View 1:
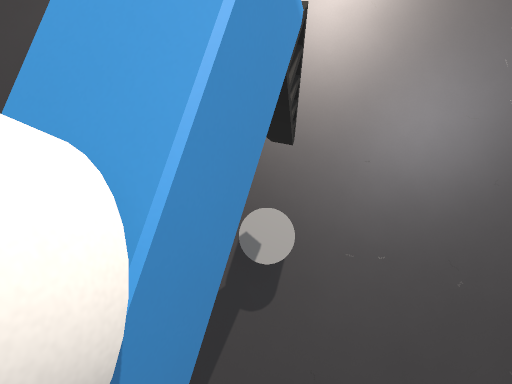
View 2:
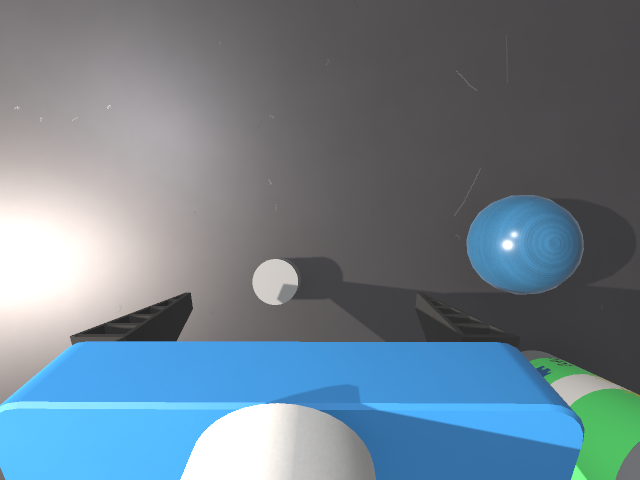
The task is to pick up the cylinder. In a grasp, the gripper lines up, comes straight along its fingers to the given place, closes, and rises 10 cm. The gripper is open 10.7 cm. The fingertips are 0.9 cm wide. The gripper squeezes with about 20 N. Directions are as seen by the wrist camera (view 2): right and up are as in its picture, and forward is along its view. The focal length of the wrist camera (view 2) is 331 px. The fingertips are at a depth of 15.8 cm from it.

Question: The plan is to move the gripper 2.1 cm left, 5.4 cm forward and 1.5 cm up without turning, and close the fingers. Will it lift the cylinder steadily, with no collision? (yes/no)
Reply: yes

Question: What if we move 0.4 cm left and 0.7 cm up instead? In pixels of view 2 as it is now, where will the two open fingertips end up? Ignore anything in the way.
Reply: (184, 287) and (408, 286)

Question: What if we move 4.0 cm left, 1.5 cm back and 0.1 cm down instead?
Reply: (86, 309) and (333, 309)
